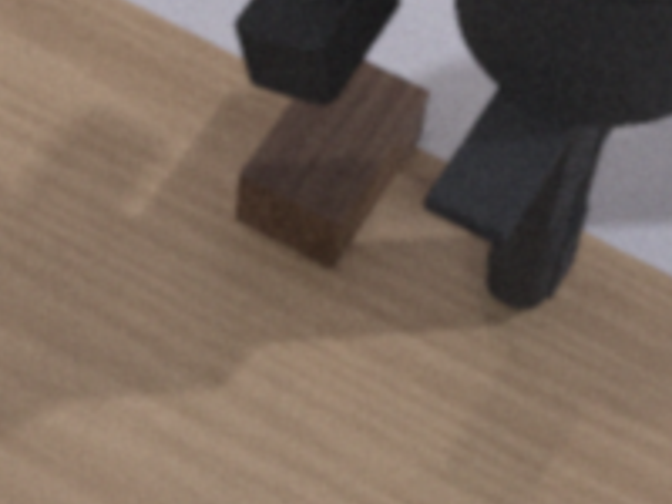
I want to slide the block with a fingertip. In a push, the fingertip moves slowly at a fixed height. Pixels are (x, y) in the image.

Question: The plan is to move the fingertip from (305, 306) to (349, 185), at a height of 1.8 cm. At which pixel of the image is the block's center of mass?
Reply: (332, 155)

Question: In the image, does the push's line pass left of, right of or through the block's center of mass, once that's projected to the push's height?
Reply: Right of it

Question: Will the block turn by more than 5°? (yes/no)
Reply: yes
